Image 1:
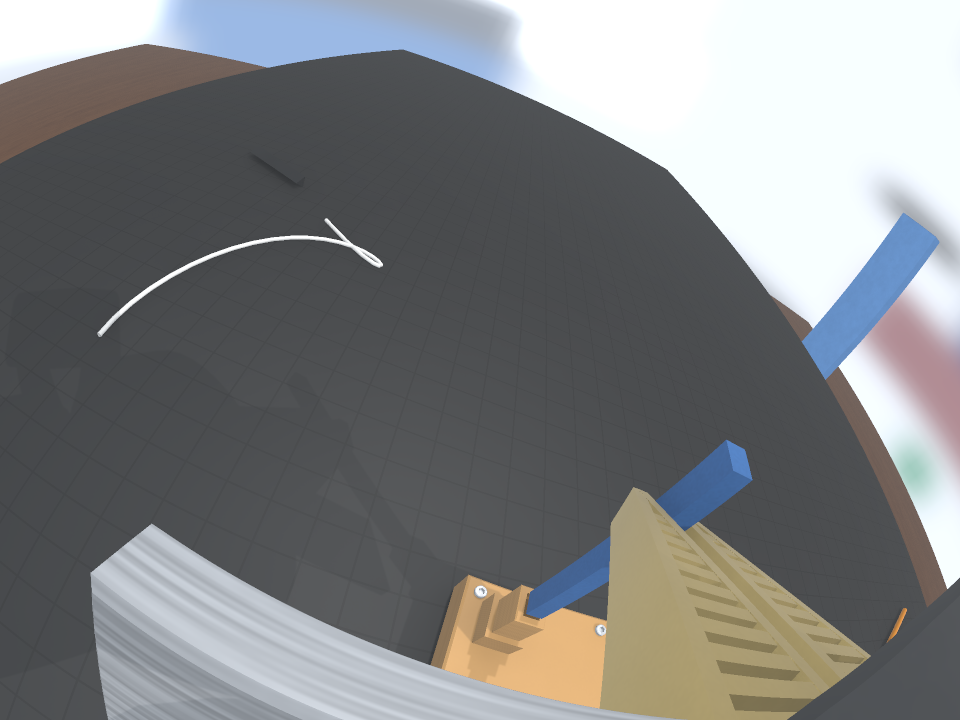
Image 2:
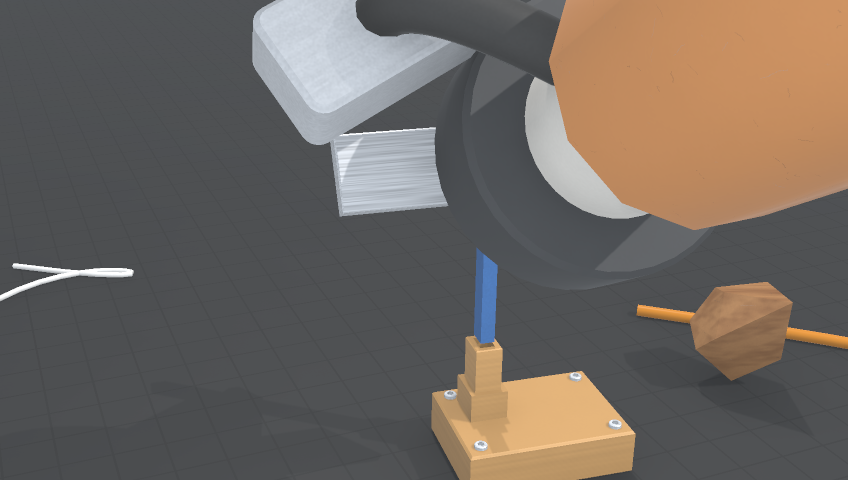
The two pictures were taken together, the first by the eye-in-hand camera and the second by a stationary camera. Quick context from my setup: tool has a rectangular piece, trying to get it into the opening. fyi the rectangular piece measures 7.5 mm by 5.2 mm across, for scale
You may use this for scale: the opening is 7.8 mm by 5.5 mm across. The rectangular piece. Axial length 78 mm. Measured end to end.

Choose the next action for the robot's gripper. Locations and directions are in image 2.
It's lined up and straight, so push it straight in.

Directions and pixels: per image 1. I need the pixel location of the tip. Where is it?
[535, 605]

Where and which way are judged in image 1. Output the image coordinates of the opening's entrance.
[533, 606]

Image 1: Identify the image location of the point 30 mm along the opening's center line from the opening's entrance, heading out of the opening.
[590, 571]

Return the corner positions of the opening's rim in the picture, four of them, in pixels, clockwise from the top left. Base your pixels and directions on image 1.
[527, 592], [543, 598], [539, 620], [523, 615]

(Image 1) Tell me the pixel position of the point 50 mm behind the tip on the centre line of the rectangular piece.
[645, 533]

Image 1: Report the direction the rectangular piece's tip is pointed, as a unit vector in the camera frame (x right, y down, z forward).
[-0.38, 0.69, 0.62]

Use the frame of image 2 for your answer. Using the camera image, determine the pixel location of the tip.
[484, 338]

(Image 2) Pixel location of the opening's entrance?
[484, 342]

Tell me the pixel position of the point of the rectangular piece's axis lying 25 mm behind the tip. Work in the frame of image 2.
[486, 274]

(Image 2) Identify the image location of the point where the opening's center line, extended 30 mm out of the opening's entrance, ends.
[486, 265]

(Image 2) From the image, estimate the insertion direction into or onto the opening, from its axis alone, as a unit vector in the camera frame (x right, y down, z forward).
[-0.01, 0.92, 0.39]

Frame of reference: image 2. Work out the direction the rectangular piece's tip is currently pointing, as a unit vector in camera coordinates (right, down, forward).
[-0.01, 0.92, 0.39]

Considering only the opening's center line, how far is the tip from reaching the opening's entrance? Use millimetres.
1.7 mm

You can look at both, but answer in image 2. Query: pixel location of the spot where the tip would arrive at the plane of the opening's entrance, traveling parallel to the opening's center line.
[483, 342]

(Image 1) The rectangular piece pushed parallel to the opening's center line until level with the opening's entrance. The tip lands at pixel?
[533, 606]

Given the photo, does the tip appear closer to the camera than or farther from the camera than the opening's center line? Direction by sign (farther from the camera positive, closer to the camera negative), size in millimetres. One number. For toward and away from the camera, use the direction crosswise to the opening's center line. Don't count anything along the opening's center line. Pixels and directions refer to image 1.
-0.1
